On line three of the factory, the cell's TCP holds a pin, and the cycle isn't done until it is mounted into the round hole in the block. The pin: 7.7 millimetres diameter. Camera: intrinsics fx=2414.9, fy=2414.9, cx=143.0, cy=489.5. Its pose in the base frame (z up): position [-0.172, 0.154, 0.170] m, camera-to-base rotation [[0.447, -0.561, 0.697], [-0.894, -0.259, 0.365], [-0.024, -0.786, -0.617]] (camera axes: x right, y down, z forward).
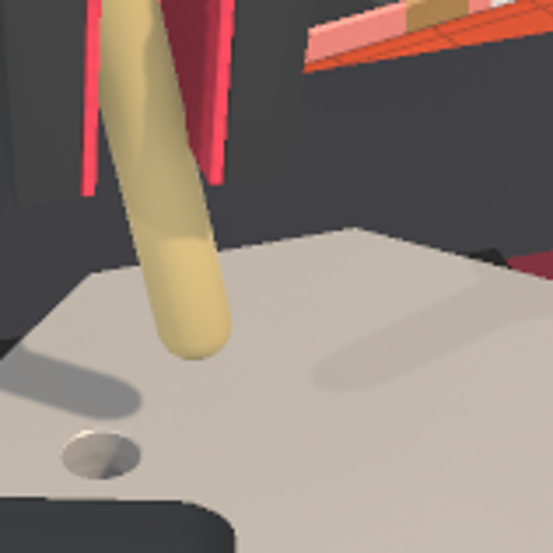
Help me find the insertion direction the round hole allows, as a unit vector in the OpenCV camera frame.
[0.02, 0.79, 0.62]
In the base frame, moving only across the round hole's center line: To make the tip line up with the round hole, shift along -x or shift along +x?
-x
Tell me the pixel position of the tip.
[201, 352]
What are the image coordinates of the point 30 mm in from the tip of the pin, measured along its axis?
[139, 97]
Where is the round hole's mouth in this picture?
[100, 454]
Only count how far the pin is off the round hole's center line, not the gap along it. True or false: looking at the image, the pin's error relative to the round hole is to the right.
True
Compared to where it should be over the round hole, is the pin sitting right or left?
right
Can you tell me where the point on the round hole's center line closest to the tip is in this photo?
[97, 371]
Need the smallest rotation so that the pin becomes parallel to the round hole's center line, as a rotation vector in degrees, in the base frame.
[10, 5, 0]
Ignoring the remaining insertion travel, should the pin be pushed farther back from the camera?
No.
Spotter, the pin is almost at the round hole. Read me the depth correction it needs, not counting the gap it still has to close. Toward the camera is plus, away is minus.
+2.8 mm
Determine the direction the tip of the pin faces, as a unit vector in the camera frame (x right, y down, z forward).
[0.21, 0.77, 0.60]
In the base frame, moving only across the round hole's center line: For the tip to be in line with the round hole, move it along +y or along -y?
+y
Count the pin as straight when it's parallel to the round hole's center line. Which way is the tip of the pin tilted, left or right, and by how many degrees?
Right, 11 degrees
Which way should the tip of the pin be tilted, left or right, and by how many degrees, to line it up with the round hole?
Left, 11 degrees
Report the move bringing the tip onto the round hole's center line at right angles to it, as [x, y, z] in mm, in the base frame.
[-7.4, 8.1, 0.0]
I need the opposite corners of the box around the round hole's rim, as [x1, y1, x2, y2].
[61, 430, 139, 478]
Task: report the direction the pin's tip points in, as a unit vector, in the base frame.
[0.08, -0.17, -0.98]
